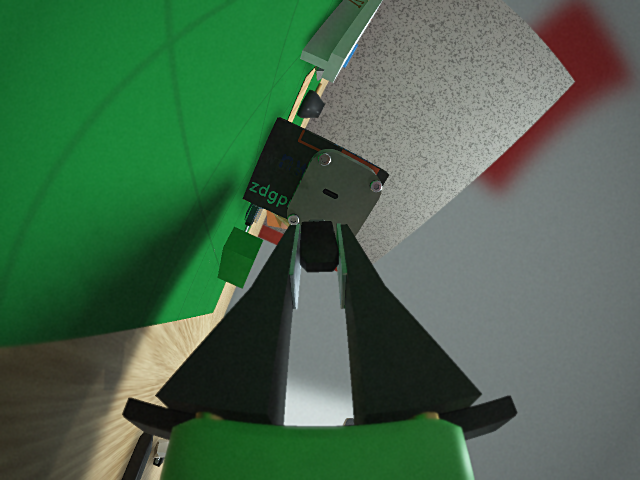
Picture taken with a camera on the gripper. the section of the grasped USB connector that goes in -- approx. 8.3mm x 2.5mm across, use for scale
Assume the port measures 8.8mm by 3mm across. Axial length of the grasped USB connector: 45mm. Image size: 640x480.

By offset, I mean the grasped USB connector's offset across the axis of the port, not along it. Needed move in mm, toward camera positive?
11.6 mm

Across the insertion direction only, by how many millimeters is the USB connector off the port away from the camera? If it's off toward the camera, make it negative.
+11.6 mm

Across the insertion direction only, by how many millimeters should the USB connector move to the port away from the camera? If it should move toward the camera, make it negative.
-11.6 mm

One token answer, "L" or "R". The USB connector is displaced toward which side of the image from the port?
L

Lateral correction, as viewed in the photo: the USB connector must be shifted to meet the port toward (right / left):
Right

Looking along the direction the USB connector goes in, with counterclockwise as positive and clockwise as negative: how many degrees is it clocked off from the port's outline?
28°

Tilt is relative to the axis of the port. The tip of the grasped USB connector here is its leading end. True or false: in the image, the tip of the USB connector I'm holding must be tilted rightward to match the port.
True

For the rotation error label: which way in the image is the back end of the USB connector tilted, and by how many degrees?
Right, 4°

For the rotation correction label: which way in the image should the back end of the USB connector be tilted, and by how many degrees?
Left, 4°

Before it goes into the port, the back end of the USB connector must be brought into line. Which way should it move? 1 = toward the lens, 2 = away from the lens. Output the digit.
2

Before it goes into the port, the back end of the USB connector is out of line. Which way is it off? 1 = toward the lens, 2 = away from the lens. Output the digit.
1

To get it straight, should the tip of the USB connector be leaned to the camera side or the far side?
Lean it 3° to the camera side.
